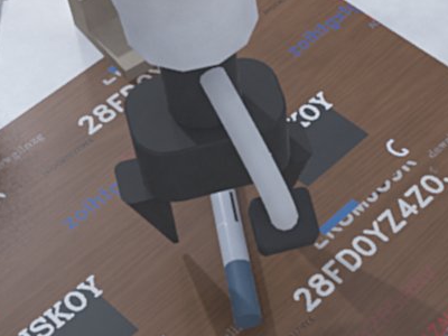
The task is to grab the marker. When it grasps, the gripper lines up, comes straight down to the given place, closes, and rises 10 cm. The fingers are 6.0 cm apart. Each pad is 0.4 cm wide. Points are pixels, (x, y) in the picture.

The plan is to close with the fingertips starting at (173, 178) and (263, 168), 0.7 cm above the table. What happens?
It's held firmly, and lifts cleanly.
